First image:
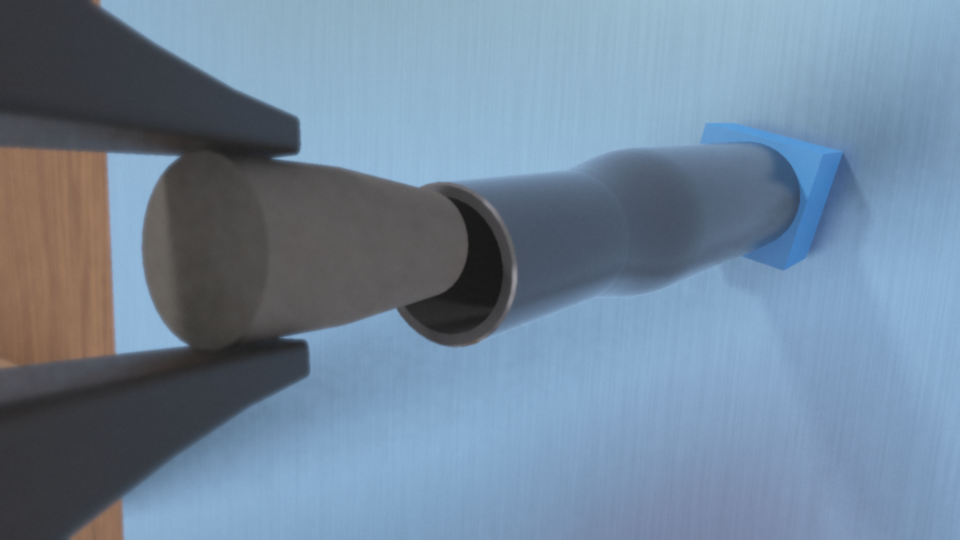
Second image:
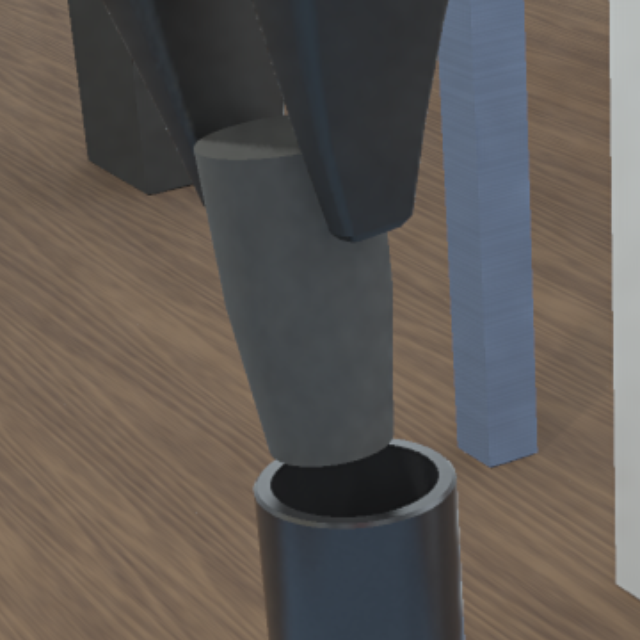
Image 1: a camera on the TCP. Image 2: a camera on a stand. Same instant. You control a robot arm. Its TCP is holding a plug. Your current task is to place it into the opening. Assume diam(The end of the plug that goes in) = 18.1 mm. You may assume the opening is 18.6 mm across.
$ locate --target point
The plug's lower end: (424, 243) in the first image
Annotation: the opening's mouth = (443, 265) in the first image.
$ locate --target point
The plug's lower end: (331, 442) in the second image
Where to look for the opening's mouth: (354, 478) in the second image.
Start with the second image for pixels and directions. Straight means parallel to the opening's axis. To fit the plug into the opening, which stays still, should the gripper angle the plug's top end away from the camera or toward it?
Angle the top end 4.0 degrees toward the camera.

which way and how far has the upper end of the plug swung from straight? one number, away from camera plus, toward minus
+4.0°

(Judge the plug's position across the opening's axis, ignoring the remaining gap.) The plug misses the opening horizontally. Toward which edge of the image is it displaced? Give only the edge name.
left

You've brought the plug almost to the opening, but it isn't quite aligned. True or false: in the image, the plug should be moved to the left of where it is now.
False

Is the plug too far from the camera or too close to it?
Too far from the camera, by 2.6 mm.

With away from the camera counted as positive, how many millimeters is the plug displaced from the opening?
2.6 mm

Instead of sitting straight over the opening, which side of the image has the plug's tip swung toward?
Right

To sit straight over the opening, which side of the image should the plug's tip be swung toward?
Left
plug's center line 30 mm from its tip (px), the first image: (238, 249)
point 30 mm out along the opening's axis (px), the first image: (274, 305)
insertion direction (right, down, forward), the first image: [0.55, -0.14, 0.82]
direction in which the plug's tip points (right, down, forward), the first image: [0.57, -0.05, 0.82]
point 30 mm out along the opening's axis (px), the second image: (335, 218)
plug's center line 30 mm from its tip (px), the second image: (291, 176)
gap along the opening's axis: 3.4 mm
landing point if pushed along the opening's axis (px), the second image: (333, 469)
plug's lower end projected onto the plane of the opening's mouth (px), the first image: (440, 240)
